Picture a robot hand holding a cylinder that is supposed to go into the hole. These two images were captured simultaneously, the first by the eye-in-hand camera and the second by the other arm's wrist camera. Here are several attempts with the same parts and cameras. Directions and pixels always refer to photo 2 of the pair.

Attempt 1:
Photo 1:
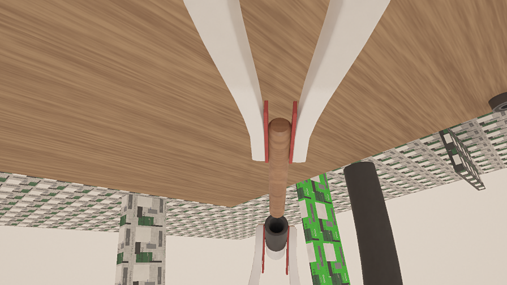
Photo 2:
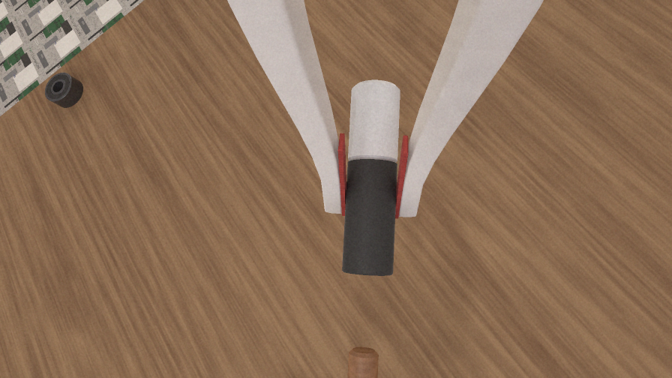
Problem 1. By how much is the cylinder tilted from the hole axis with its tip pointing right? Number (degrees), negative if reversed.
0

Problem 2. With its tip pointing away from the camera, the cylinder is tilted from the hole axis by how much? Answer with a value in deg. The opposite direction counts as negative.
0
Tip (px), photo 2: [363, 350]

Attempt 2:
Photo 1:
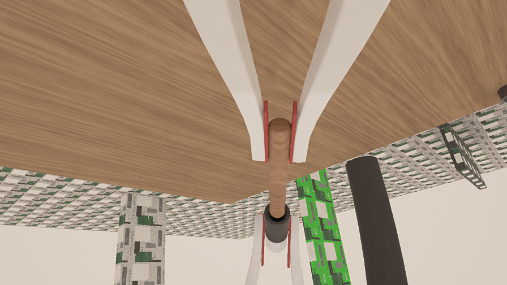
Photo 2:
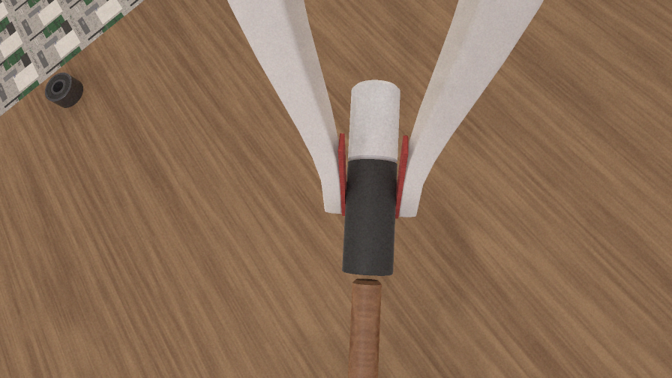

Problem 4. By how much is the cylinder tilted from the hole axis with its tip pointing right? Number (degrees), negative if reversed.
0

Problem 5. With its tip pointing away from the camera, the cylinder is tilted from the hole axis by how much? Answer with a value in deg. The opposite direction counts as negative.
0
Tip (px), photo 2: [367, 279]

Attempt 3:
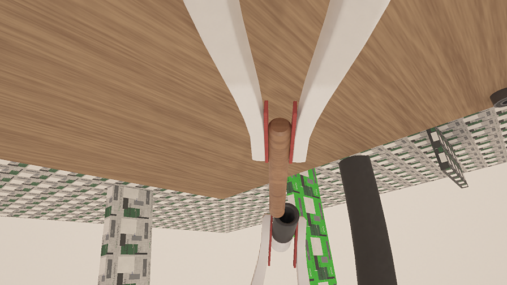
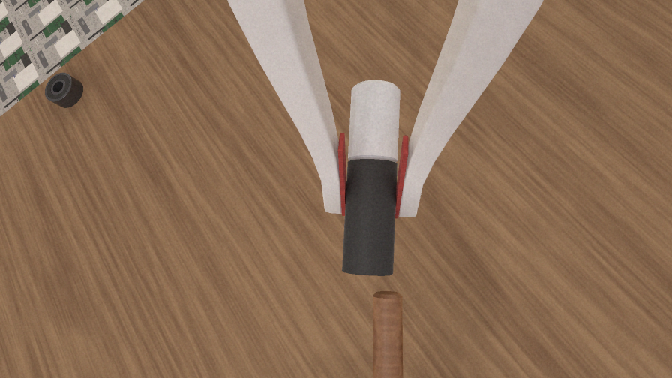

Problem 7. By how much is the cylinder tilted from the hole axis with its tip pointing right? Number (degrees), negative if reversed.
-3

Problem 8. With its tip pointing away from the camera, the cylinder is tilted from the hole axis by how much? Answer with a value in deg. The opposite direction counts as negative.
-1
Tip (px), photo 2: [387, 292]

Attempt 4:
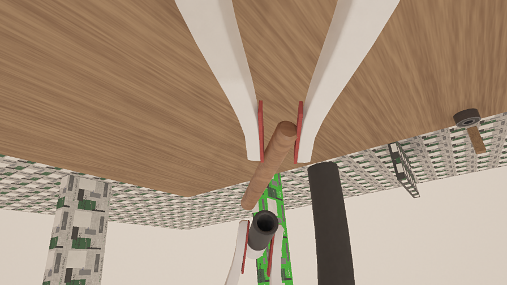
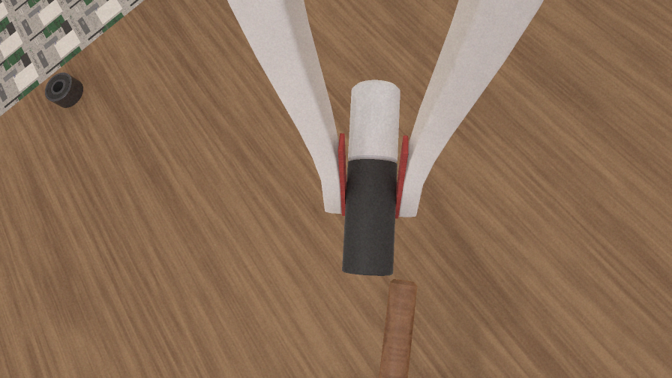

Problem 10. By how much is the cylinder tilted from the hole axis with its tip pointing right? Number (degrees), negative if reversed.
4

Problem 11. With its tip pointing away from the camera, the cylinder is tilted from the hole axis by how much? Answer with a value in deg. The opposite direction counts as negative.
3
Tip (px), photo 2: [403, 280]

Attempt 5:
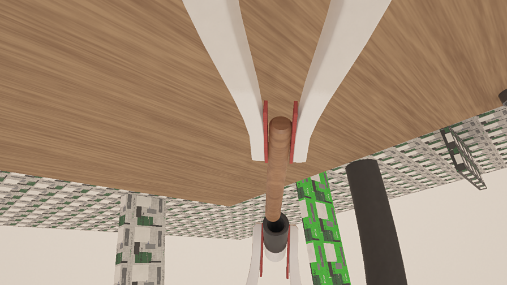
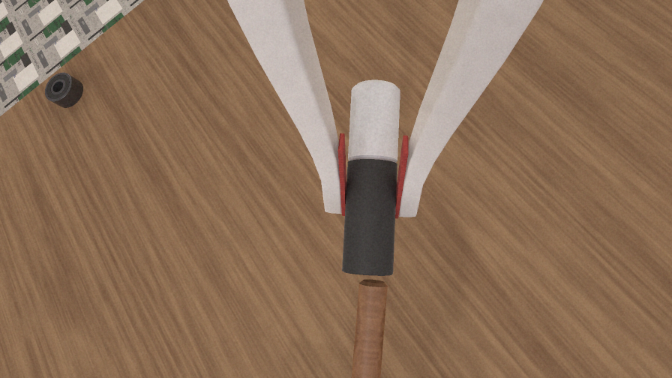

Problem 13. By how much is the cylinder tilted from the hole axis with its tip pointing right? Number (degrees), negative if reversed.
2

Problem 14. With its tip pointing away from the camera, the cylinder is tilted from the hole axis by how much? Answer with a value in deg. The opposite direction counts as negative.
-2
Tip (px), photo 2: [373, 281]

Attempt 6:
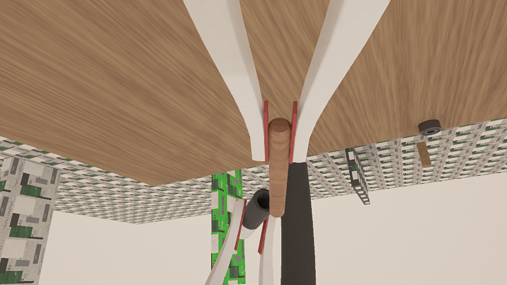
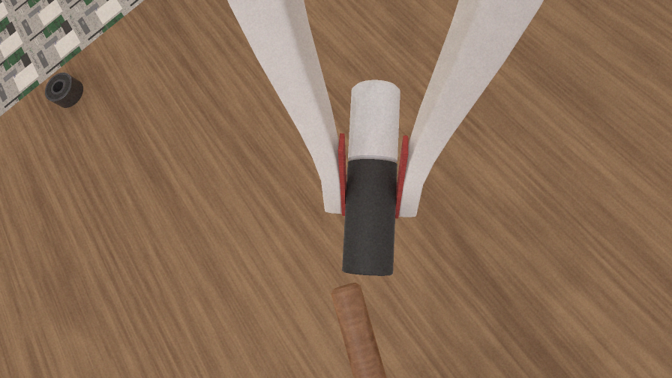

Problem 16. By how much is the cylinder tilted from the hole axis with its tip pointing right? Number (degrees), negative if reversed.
-19

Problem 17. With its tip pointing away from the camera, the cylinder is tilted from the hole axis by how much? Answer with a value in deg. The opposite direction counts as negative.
1
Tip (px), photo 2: [344, 286]
